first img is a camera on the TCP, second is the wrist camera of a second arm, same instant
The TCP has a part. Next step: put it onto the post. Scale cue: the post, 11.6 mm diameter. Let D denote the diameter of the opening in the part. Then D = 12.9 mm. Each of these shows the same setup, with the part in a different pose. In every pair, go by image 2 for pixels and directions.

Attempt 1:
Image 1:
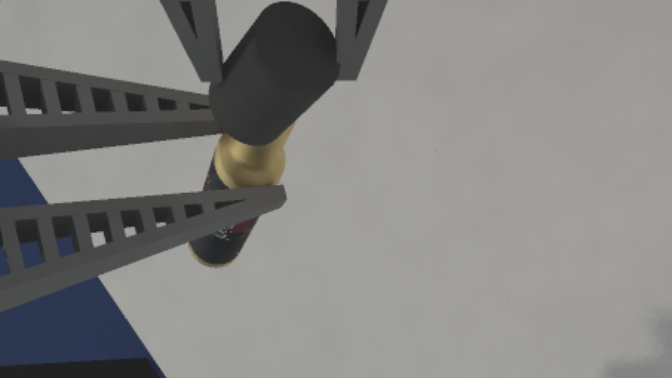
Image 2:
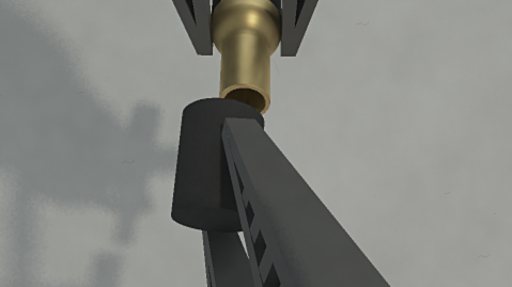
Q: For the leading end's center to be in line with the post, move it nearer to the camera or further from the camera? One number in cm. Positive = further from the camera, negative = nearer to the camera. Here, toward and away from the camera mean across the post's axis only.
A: 0.80

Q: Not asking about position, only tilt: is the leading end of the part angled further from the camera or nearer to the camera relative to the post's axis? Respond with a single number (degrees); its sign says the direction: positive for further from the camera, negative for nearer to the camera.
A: -12.9

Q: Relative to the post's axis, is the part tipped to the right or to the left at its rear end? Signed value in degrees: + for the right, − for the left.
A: -2.7

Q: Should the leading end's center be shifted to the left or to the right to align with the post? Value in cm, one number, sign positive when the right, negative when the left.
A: 0.43

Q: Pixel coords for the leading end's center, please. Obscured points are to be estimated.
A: (223, 118)

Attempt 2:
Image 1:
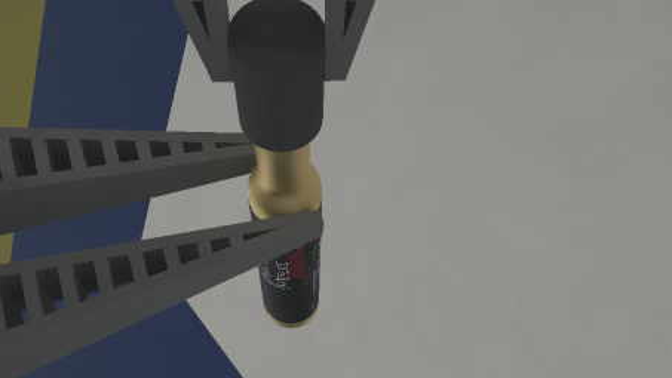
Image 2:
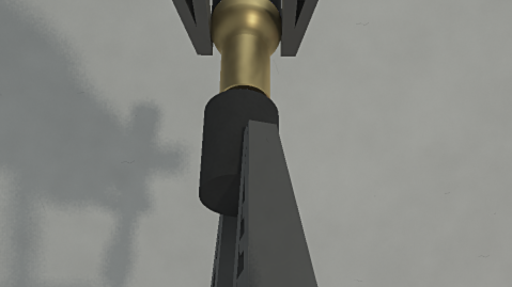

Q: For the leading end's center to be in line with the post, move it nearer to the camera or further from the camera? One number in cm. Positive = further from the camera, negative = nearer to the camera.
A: 0.01

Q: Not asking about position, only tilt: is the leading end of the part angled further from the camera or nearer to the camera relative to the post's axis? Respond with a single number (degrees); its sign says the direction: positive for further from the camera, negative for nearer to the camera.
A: -0.1

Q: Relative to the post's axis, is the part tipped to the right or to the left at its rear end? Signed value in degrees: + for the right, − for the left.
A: -0.2

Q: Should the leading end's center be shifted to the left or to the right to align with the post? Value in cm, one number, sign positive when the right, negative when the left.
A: 0.06

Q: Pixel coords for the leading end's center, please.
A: (241, 114)

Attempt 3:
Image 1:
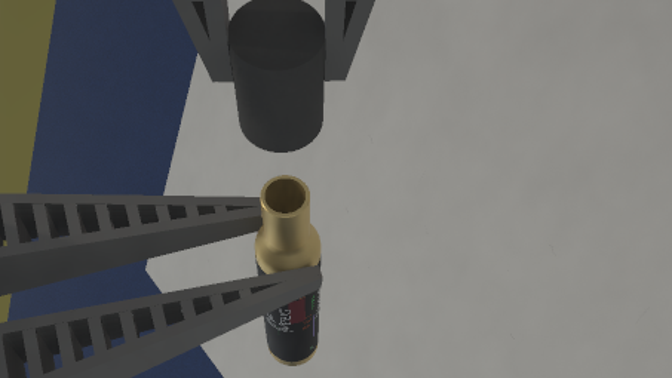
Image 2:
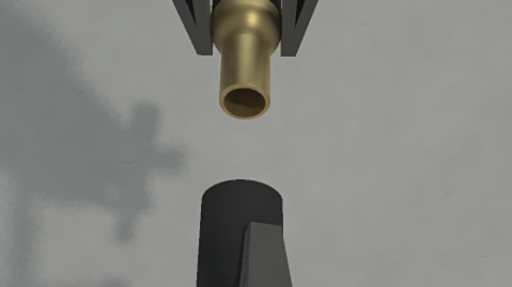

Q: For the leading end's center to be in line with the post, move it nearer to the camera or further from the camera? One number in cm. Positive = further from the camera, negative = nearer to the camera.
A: 0.00

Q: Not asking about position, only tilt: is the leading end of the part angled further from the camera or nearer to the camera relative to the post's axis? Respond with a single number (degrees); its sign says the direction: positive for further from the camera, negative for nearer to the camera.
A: 0.0

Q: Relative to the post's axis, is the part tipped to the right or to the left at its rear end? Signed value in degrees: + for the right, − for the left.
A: 0.0

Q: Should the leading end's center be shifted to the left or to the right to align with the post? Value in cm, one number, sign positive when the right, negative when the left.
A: 0.00

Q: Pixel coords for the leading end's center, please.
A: (242, 201)

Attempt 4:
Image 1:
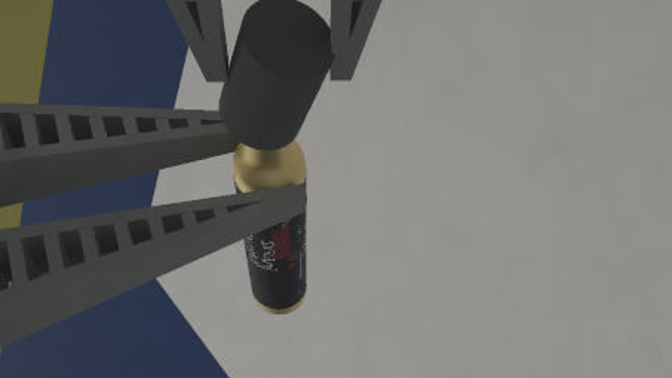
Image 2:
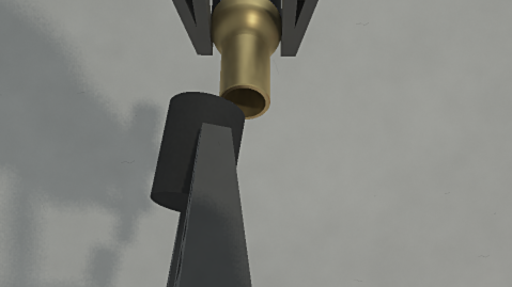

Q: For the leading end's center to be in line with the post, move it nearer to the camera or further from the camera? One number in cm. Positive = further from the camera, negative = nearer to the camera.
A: 0.19

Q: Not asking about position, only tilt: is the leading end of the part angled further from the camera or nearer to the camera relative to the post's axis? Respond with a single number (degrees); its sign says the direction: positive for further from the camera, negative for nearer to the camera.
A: -15.8

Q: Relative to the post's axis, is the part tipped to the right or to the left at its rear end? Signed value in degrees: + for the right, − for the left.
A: -7.4

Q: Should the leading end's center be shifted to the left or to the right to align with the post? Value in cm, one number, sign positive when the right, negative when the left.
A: 0.80

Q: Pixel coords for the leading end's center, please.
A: (207, 110)

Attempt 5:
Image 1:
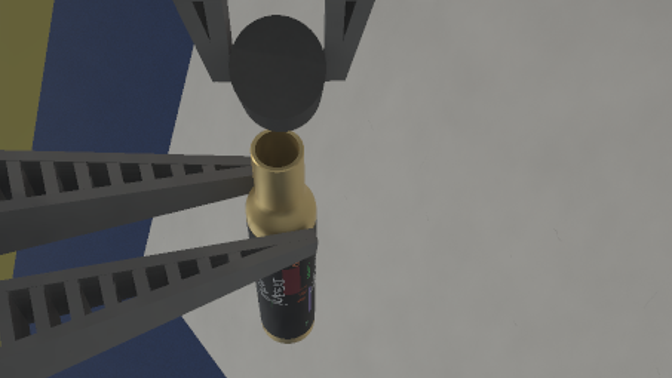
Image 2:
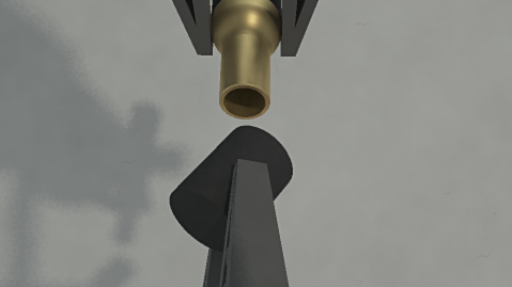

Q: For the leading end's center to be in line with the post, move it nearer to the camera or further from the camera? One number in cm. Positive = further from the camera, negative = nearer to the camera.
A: -0.22

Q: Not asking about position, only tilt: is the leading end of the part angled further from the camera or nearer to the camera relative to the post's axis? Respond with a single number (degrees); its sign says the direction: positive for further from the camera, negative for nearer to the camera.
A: 9.0

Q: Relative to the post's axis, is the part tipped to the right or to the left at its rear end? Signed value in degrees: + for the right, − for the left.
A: -32.1

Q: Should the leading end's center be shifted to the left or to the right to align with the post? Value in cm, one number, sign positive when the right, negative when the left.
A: -0.38

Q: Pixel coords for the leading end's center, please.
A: (261, 157)
